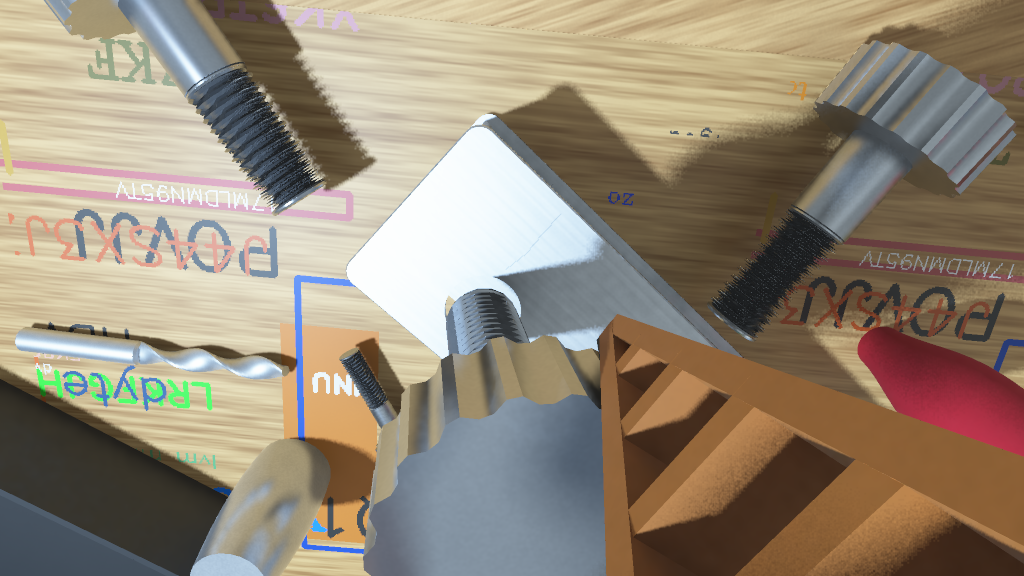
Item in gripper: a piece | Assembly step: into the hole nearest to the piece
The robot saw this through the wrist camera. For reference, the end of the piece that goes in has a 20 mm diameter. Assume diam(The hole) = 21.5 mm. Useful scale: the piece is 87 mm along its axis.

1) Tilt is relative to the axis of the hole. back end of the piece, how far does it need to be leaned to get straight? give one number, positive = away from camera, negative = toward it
+2°
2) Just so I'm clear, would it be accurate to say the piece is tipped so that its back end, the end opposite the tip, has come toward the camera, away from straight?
Yes
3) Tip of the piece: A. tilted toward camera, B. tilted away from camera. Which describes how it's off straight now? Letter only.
B
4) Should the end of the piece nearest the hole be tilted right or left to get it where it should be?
right
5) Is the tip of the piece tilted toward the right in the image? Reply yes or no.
no
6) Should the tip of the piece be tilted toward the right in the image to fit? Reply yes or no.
yes
